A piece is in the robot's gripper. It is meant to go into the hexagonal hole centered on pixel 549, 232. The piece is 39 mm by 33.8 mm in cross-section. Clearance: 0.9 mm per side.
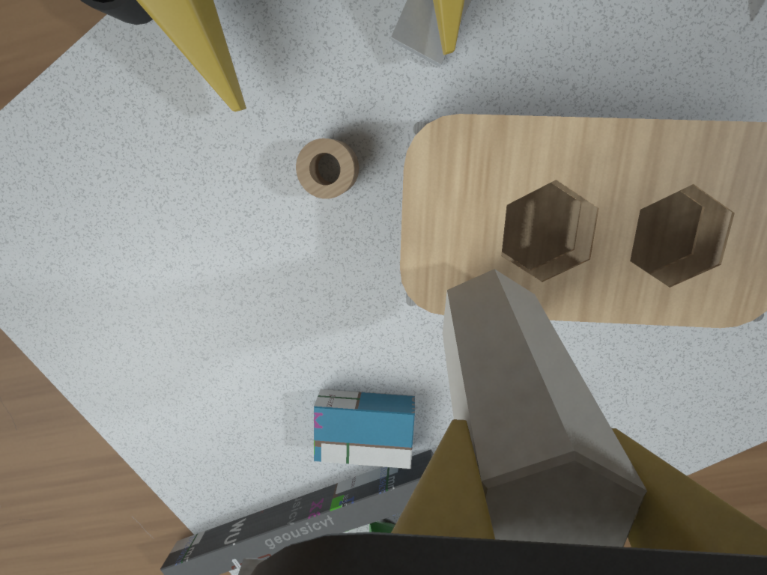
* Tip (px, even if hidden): (486, 312)
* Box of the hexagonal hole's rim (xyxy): [501, 182, 597, 279]
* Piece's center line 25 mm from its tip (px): (498, 347)
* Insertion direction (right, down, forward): [0.05, -0.30, 0.95]
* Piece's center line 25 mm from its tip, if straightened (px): (498, 337)
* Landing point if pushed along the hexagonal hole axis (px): (482, 304)

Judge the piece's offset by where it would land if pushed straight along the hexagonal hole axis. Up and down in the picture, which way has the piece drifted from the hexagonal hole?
Down

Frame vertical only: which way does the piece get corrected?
Toward the top

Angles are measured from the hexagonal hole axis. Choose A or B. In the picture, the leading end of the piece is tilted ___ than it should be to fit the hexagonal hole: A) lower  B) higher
B
